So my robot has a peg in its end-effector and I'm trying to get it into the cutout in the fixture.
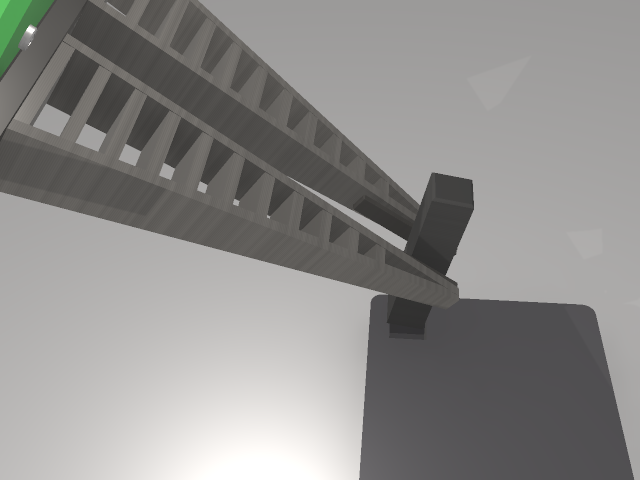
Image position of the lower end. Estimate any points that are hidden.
x=404, y=313

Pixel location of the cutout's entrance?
x=408, y=325

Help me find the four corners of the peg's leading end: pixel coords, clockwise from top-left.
x=389, y=298, x=419, y=304, x=419, y=328, x=388, y=322

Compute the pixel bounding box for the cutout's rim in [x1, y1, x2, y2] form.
[389, 310, 426, 340]

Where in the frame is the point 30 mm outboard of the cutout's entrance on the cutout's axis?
x=413, y=249

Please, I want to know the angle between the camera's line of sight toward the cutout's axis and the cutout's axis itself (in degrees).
42

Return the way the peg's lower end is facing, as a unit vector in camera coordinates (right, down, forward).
[-0.16, 0.68, 0.72]

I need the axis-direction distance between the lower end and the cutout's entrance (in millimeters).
4.9

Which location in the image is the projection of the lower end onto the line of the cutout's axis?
x=408, y=313

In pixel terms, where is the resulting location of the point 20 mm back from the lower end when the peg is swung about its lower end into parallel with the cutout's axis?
x=407, y=263

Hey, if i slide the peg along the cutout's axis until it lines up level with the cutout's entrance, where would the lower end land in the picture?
x=403, y=324

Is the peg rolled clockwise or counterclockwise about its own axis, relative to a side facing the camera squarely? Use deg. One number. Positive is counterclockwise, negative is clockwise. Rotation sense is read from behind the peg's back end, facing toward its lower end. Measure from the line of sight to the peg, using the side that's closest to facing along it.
+15

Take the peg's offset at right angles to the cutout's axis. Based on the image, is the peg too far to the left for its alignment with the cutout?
Yes

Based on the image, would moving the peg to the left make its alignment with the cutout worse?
Yes

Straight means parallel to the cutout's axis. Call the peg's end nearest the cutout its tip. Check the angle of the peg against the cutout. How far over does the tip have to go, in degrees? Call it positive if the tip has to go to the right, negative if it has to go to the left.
+11°

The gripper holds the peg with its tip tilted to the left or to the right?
The tip is tilted to the left.

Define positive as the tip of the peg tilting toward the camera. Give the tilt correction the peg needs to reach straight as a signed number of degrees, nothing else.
3

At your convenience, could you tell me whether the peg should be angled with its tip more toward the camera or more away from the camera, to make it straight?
Toward

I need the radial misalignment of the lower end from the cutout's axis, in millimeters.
1.3
